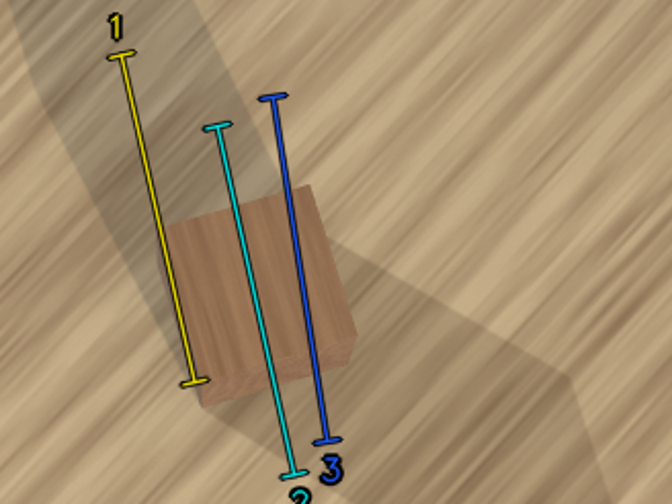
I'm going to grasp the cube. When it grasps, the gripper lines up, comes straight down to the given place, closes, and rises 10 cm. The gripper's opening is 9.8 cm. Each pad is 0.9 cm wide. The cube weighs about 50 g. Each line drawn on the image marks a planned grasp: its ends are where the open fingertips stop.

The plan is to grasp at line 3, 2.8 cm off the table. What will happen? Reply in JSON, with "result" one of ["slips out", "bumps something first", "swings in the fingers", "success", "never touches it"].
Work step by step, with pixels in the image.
Open fingertips: (273, 97) and (327, 441)
Way in: clear.
The fingers overlap it by 1.5 cm from their tips.
Width at the pads: 4.5 cm
Once gripped, the pads press on it about 5° from head-on.
Weight: about 50 g
Center of mass: (254, 298), 1.3 cm horizontally from the middle of where it's gripped
The pads can hold that.
Answer: {"result": "success"}
